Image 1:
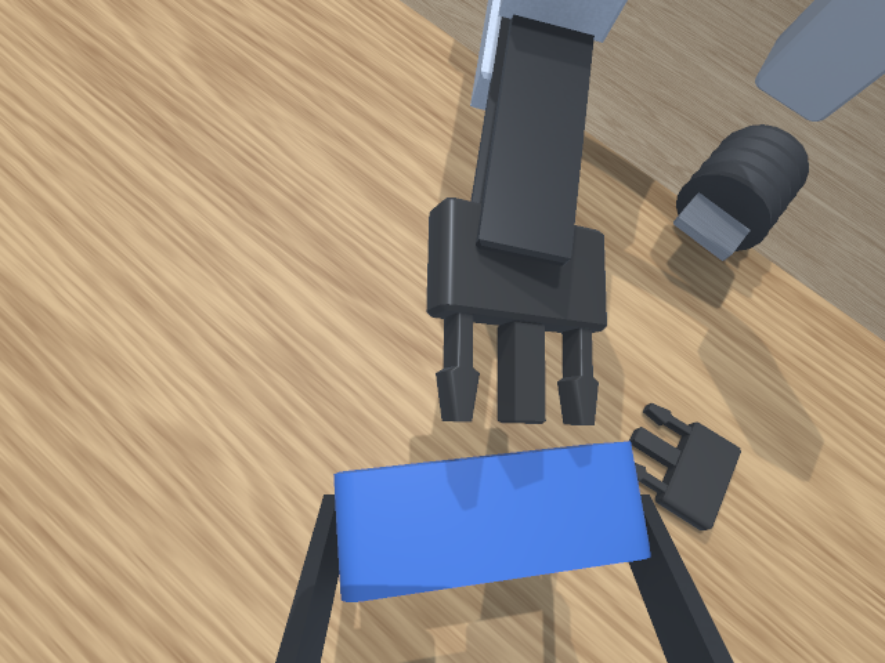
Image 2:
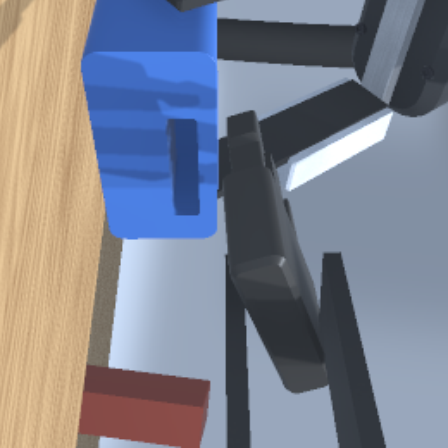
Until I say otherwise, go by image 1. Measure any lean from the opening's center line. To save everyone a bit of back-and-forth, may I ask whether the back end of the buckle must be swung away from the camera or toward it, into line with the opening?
Away
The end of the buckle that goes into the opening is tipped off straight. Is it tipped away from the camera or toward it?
away
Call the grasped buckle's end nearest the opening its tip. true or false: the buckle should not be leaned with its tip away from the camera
true
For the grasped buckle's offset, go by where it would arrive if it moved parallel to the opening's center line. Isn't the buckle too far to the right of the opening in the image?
Yes
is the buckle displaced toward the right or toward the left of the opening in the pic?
toward the right
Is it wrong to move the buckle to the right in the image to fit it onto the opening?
Yes
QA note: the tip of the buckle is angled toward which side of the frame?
Left
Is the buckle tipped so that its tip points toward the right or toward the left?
Its tip points toward the left.
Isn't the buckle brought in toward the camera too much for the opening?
Yes
